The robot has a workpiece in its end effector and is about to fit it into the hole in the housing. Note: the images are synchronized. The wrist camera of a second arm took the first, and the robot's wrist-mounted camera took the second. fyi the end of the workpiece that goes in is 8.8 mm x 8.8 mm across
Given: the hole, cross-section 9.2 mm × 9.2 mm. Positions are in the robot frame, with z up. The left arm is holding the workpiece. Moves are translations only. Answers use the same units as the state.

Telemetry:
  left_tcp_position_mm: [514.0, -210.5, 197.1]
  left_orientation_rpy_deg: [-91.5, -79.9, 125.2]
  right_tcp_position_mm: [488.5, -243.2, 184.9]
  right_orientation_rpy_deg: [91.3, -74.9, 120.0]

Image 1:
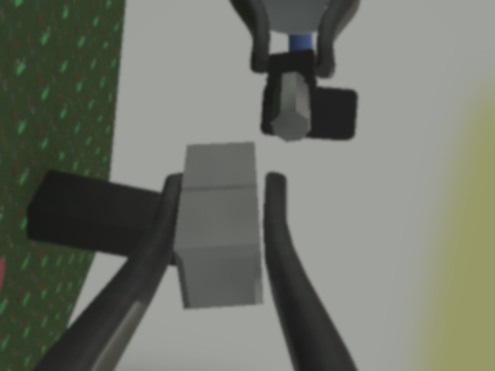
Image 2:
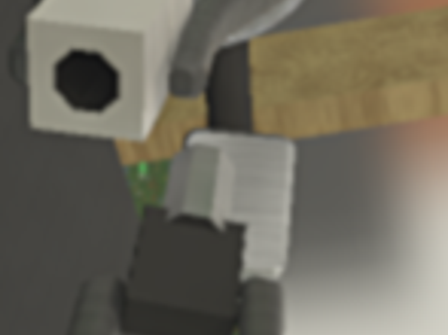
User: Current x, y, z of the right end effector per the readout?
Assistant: [488.5, -243.2, 184.9]
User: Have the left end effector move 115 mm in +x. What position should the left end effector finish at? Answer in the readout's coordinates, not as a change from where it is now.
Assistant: [629.0, -210.5, 197.1]
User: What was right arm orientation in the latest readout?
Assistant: [91.3, -74.9, 120.0]
